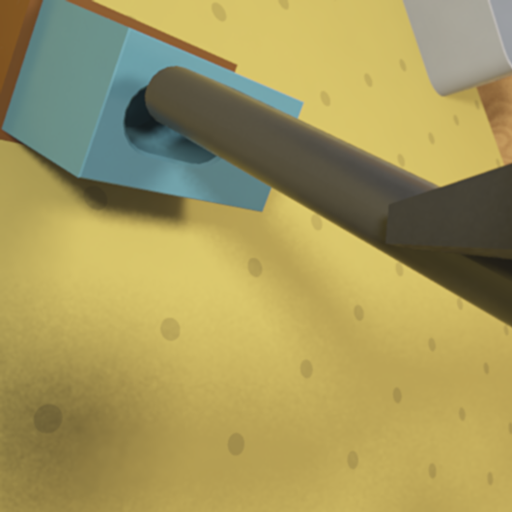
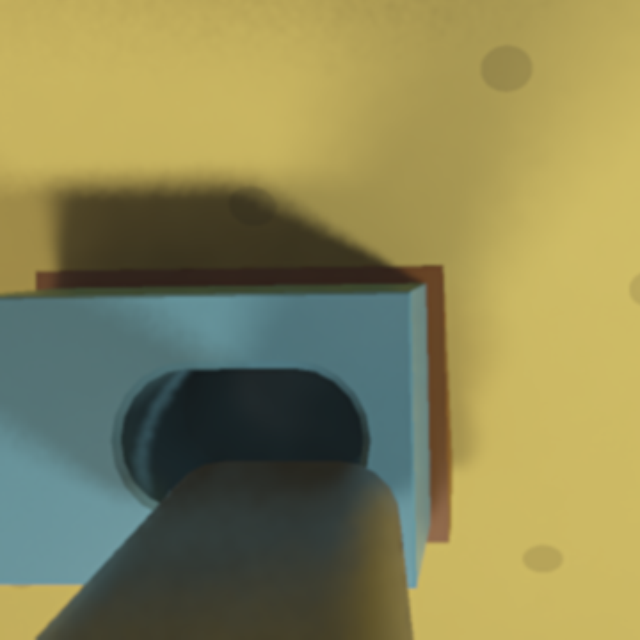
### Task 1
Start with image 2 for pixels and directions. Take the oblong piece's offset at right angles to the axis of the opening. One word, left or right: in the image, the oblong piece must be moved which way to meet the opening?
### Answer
left

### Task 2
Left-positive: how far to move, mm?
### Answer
7 mm

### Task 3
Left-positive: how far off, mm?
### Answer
-7 mm

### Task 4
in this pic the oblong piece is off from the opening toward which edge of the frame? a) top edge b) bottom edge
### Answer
b

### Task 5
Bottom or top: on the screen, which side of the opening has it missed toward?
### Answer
bottom

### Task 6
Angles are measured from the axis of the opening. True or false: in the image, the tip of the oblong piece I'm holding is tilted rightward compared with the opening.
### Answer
False

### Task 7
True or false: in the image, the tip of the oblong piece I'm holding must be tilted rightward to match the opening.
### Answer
True
